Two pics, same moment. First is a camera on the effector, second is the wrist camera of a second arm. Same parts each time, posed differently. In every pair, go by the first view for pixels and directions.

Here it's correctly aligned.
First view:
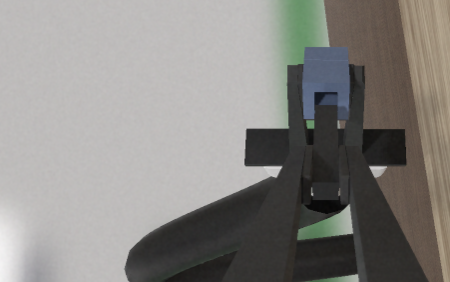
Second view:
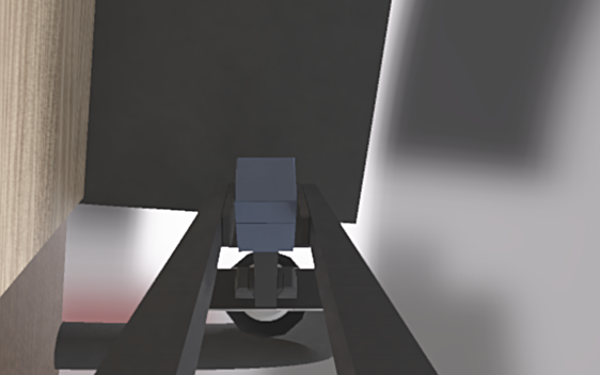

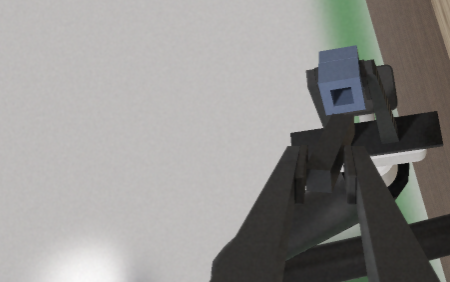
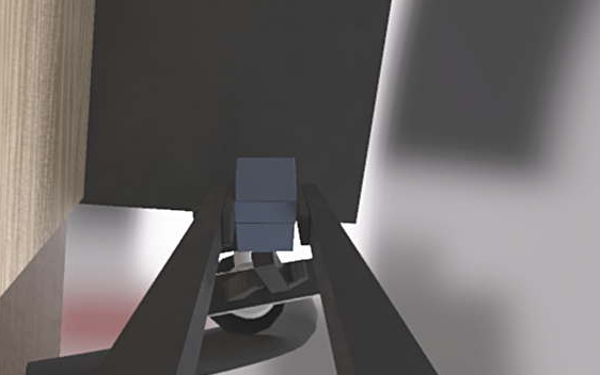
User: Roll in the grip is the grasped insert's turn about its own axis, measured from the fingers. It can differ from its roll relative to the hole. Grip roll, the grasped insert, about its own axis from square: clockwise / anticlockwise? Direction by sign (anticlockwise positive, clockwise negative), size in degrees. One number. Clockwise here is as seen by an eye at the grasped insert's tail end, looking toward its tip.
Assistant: 4.2

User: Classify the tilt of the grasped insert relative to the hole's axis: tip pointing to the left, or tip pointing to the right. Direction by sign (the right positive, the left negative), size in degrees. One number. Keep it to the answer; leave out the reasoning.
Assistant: 13.0

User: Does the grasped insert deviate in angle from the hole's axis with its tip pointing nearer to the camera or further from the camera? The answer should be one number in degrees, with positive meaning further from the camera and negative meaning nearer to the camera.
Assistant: 13.1
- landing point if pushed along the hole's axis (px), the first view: (342, 82)
